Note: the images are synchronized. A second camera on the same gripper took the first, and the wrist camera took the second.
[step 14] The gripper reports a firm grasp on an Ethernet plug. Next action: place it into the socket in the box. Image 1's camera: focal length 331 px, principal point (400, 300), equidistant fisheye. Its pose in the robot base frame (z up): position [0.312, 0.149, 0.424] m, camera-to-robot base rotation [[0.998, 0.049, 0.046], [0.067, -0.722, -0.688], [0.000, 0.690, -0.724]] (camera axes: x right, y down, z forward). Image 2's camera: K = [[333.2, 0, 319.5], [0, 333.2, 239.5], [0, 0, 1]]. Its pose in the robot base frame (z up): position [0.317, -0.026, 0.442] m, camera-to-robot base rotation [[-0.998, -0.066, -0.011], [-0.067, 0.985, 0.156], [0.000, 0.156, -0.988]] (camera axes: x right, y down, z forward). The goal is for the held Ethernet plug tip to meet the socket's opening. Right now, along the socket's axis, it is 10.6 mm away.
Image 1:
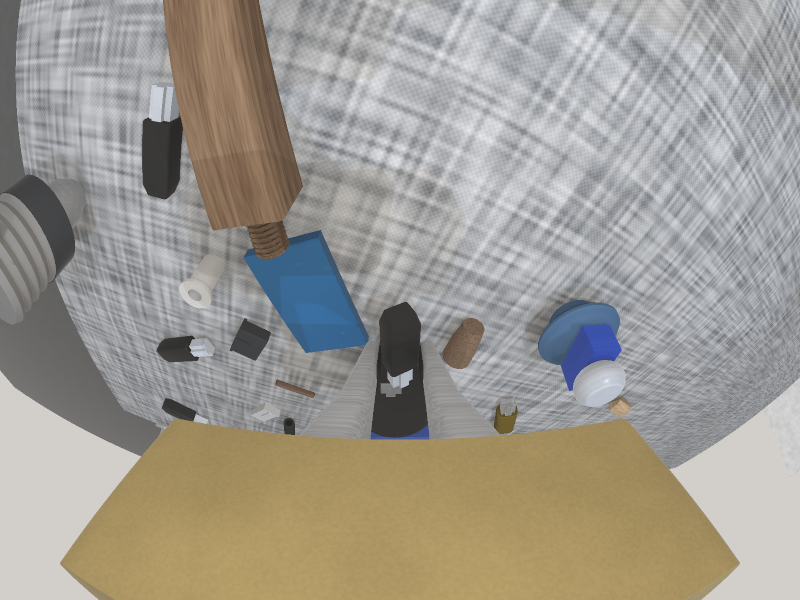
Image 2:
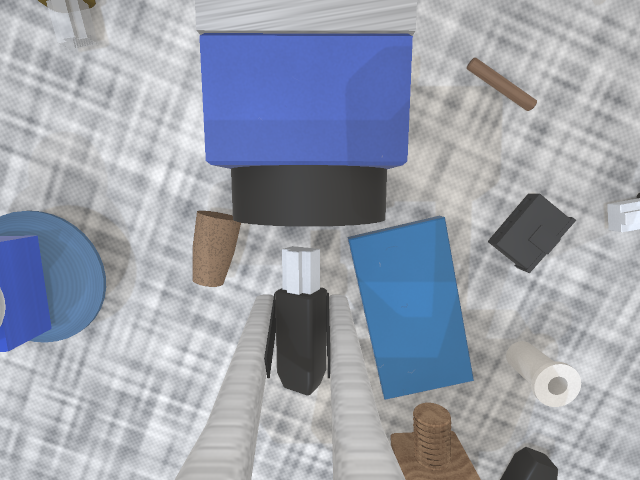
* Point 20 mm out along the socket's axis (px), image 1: (390, 368)
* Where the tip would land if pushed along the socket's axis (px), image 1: (399, 389)
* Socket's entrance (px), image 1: (390, 388)

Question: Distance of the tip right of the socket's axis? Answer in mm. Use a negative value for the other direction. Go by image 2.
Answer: -5

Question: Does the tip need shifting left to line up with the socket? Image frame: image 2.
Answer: No
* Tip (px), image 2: (300, 248)

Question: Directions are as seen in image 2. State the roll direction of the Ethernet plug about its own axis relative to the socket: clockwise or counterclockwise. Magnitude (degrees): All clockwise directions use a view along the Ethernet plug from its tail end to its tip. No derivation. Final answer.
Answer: Counterclockwise, 29°

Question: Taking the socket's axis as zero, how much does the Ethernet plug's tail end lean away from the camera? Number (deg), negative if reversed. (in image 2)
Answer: 0

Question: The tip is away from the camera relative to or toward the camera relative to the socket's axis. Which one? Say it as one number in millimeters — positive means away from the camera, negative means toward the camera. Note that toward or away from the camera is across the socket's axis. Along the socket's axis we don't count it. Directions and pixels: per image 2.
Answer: 0
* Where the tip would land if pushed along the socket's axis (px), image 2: (300, 218)
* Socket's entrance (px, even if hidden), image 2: (315, 218)

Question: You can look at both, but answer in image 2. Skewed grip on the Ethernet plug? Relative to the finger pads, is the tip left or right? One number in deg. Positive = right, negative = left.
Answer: 0
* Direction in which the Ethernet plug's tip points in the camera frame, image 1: [0.00, 0.73, 0.69]
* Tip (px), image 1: (399, 379)
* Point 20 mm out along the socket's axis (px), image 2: (315, 274)

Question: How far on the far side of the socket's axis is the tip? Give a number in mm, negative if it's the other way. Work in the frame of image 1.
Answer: -1
